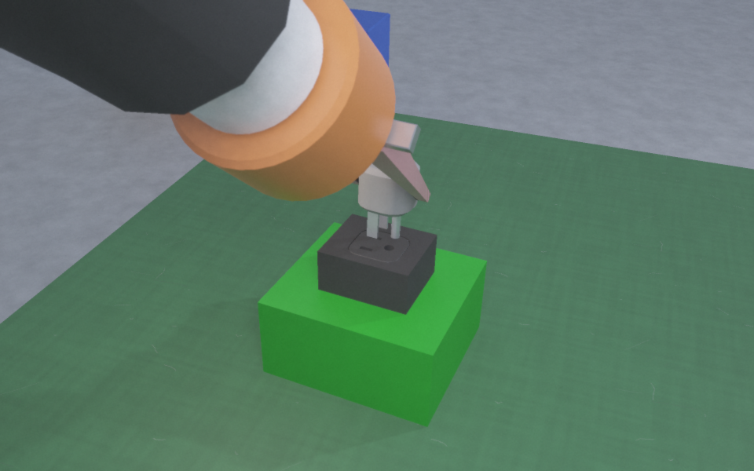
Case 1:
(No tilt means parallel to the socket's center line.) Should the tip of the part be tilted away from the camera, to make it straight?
Yes

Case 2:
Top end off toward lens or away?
away

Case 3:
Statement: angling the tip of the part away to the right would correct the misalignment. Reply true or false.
true

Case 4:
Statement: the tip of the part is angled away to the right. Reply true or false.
false

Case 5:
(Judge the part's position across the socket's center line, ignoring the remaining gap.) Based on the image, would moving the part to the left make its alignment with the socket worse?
No

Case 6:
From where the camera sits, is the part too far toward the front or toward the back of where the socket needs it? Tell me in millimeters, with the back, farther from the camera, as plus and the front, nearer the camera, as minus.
+2.5 mm

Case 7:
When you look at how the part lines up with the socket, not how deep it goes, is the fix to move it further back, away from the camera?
No

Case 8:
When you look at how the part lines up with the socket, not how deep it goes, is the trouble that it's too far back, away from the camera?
Yes
